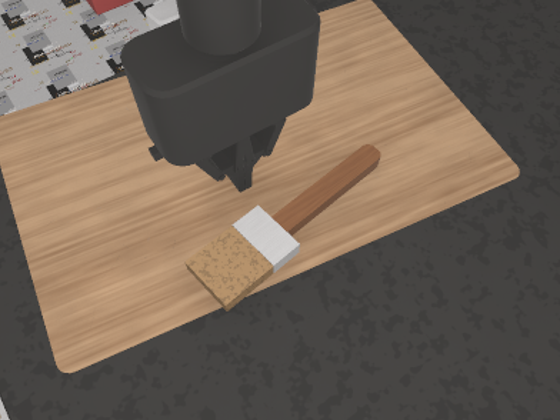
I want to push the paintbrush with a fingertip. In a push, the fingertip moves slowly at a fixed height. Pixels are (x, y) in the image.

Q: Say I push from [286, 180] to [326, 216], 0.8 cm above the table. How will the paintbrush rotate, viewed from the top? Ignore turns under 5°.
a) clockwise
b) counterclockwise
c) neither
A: a
